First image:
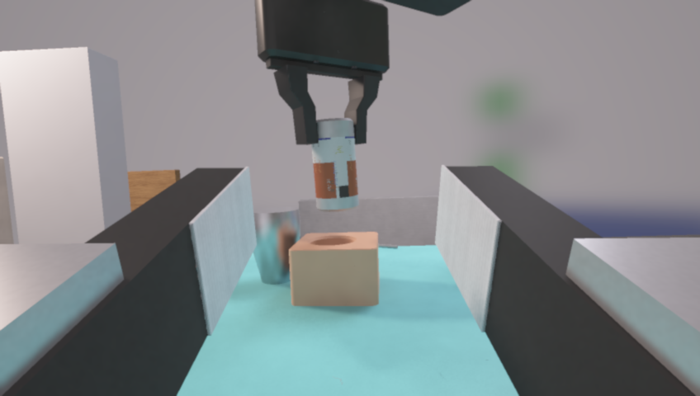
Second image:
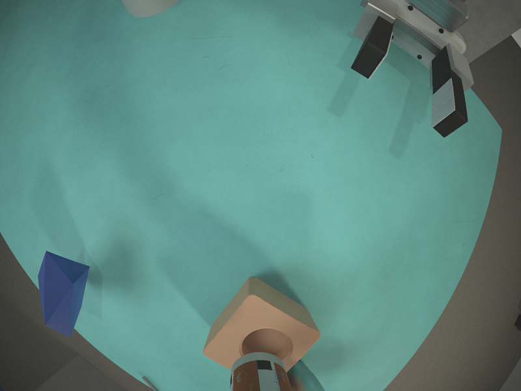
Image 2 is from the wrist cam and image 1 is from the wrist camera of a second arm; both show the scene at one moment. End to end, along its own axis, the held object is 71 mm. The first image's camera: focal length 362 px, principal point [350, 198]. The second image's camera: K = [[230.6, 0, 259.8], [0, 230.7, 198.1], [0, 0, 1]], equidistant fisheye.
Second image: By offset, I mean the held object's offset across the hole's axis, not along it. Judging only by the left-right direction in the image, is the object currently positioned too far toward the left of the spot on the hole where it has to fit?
Yes

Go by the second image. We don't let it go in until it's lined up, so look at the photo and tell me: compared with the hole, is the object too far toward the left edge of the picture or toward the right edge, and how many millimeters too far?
Toward the left edge, 6.7 mm

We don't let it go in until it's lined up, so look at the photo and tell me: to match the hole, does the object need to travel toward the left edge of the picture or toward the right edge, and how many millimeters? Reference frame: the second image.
Toward the right edge, 6.7 mm

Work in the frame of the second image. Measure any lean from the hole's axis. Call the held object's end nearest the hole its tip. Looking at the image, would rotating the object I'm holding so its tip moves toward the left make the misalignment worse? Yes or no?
Yes

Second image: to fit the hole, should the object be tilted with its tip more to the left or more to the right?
right

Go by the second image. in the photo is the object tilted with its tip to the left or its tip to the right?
left
